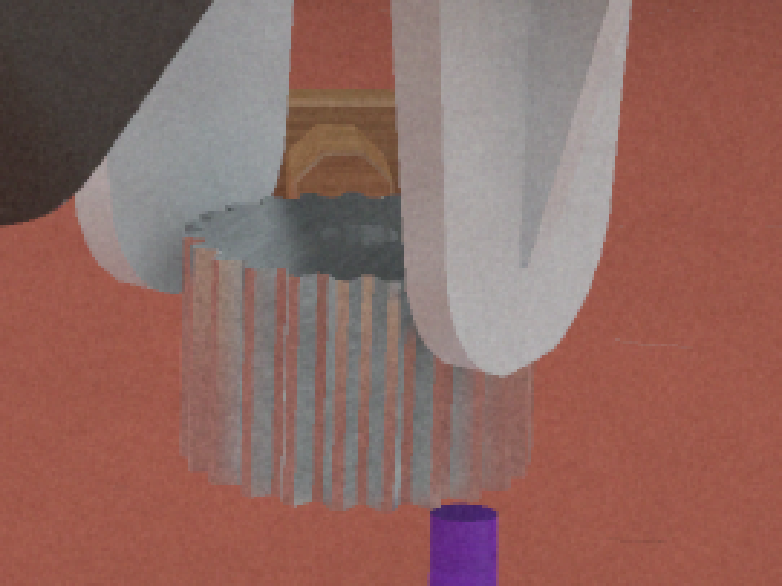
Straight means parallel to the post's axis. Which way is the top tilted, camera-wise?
Toward the camera.

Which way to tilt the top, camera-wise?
Away from the camera.

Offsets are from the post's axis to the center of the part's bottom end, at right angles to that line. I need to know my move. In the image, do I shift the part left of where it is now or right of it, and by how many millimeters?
Right of it, 8.6 mm

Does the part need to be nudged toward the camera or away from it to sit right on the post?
Toward it

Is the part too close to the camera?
No.
